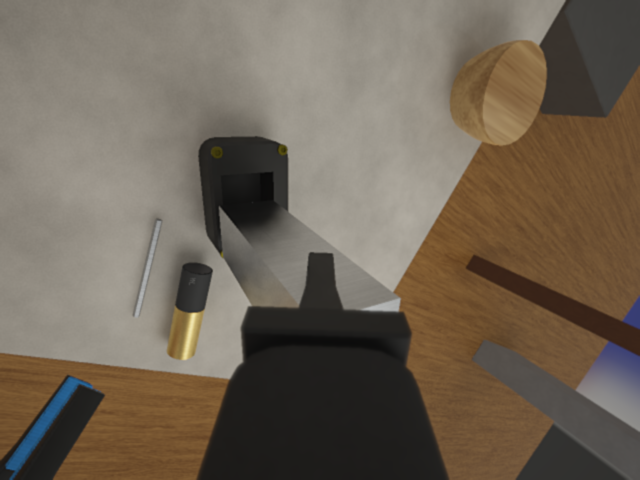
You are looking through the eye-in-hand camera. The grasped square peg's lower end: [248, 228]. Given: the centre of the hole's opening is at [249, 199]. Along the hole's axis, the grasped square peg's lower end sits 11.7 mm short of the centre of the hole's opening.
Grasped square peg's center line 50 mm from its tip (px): [276, 261]
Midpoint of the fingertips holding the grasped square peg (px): [318, 305]
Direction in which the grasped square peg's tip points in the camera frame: [-0.47, -0.38, 0.80]
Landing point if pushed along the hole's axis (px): [242, 222]
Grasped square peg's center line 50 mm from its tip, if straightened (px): [279, 259]
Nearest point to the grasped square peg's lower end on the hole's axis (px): [255, 204]
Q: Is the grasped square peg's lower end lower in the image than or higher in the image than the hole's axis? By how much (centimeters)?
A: Lower, 1.50 cm
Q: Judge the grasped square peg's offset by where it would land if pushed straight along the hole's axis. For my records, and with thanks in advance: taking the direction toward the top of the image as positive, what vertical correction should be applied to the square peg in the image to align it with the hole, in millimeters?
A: +15.0 mm
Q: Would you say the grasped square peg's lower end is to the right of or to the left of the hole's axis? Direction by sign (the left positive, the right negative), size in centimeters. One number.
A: 0.61
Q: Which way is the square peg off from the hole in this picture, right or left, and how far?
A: Left, 6.1 mm
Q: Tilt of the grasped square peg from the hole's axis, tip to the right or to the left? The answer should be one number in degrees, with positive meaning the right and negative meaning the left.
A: 2
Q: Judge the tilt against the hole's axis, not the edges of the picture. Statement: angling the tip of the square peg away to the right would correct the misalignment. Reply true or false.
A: false
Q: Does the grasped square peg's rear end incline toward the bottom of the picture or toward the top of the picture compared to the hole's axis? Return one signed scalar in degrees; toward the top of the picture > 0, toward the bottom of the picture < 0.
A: -1
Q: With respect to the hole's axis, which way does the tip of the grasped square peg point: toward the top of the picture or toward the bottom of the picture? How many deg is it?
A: Up, 1°
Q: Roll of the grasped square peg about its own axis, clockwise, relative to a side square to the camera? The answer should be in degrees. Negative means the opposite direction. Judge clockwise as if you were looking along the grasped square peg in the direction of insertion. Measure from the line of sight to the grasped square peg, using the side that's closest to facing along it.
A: 35
